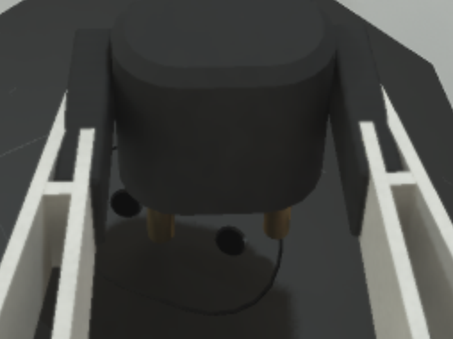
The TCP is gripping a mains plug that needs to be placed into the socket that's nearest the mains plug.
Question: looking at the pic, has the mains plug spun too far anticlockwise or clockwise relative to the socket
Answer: anticlockwise

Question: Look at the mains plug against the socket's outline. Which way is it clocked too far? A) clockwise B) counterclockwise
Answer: B

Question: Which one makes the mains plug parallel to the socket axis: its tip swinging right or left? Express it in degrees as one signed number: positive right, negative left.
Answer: -14

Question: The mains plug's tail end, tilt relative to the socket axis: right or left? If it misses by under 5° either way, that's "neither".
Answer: left

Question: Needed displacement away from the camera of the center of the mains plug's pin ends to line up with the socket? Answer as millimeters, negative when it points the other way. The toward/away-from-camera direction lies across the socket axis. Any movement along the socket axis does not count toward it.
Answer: 2.1

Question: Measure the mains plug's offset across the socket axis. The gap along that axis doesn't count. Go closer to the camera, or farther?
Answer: Farther.
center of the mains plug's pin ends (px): (218, 232)
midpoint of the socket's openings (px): (178, 221)
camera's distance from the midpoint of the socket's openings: 16.6 cm
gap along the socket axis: 4.8 mm
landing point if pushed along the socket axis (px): (211, 248)
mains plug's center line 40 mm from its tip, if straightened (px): (291, 67)
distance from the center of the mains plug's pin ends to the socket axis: 7.1 mm
